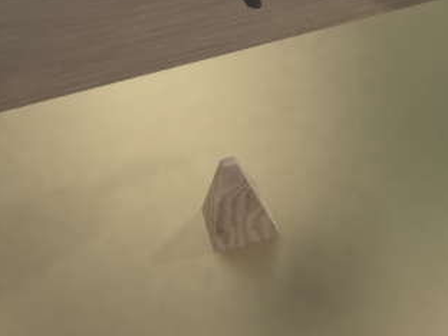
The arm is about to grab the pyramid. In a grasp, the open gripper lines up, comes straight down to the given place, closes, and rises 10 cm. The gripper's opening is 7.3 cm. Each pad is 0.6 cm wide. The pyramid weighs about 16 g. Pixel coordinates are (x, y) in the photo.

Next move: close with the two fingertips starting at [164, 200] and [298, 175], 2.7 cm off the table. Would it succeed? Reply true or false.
true
